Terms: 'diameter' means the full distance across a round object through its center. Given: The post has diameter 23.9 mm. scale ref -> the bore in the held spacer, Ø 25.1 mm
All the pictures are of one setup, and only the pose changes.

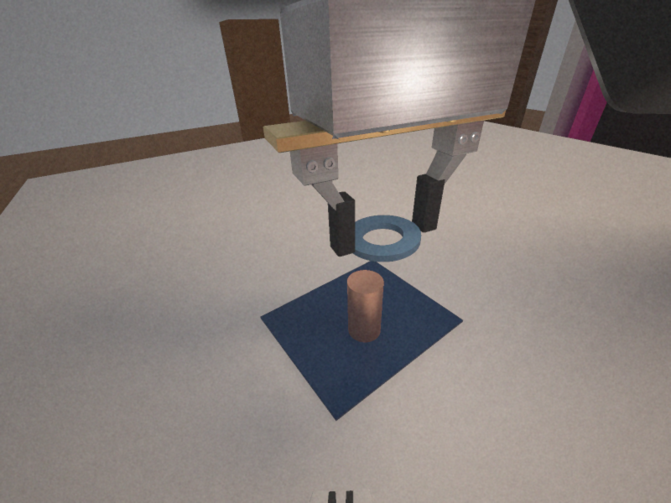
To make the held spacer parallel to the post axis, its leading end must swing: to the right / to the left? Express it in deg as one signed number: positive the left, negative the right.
3
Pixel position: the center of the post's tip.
[365, 281]

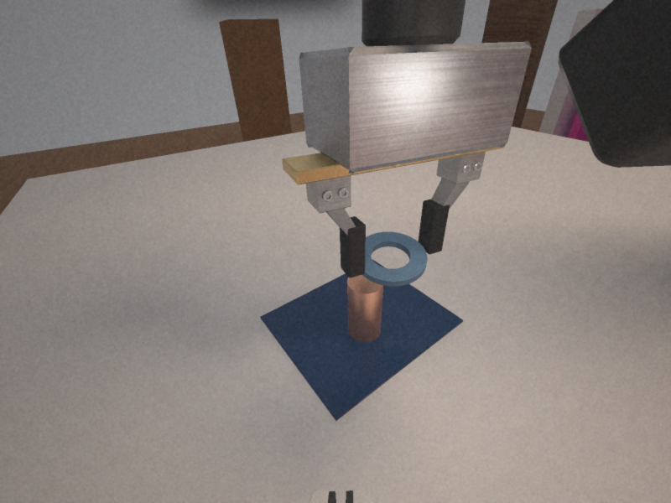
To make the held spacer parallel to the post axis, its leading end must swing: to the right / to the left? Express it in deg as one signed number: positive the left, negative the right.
-1
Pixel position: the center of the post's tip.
[365, 281]

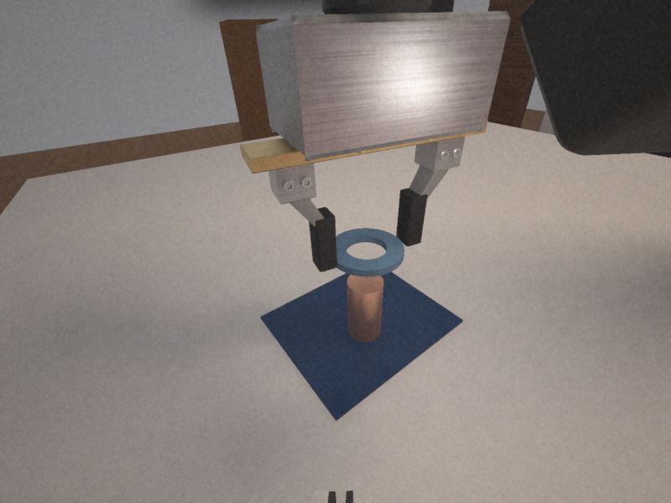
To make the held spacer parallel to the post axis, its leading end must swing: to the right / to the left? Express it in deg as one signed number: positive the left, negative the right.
0
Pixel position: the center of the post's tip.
[365, 281]

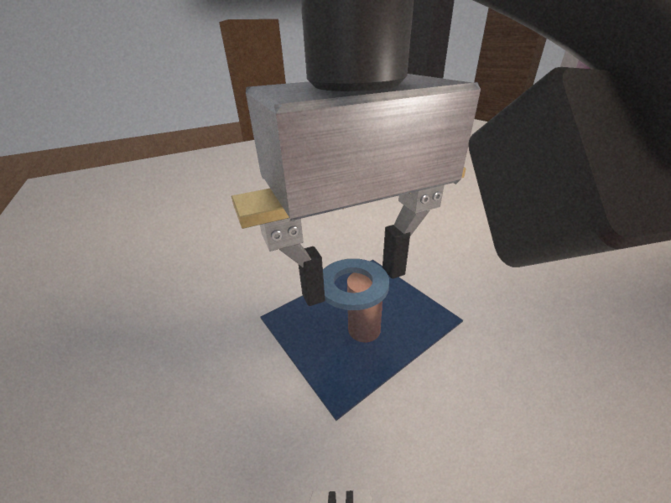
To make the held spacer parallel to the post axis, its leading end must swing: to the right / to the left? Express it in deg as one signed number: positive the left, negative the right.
0
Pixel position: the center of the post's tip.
[365, 281]

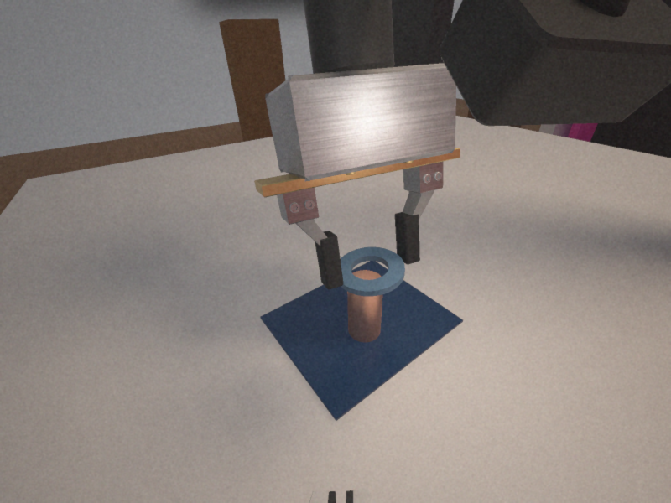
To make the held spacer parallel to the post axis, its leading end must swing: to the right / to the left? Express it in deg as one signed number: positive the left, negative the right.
5
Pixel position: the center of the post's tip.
[365, 281]

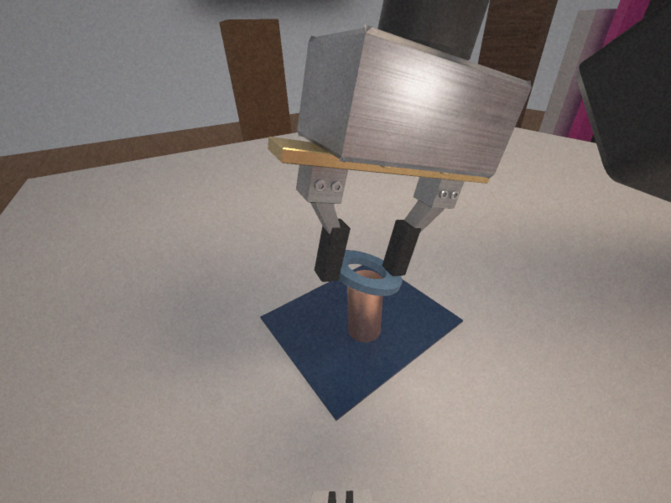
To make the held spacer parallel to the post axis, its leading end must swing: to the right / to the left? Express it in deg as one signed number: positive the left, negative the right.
-17
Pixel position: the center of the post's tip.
[365, 281]

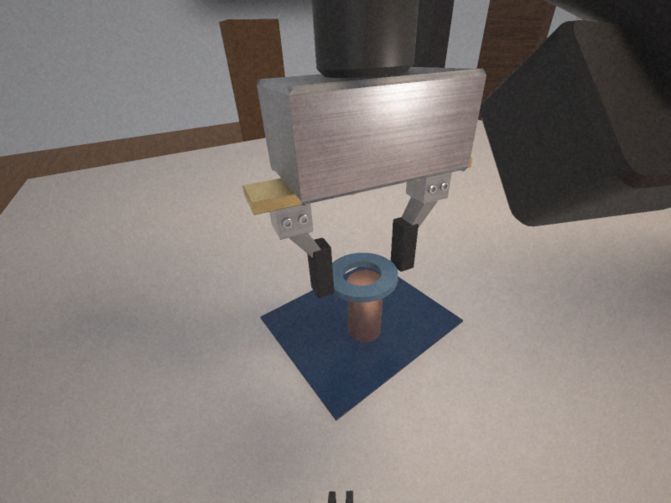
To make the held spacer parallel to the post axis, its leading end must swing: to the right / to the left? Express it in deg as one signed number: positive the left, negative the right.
2
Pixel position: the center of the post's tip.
[365, 281]

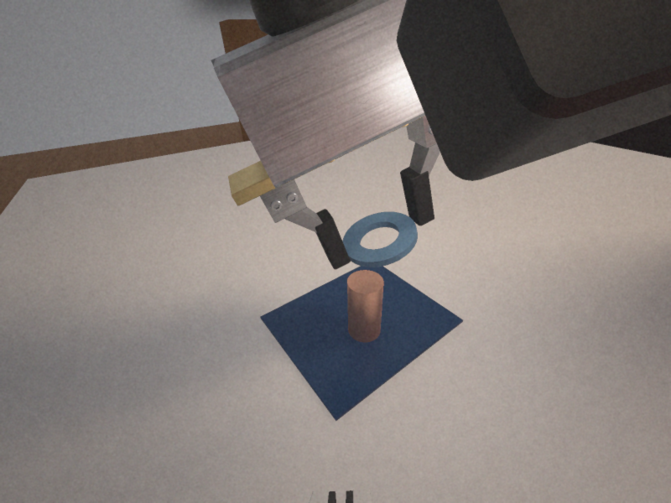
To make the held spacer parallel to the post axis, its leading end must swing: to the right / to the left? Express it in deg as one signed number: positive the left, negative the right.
15
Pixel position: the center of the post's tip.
[365, 281]
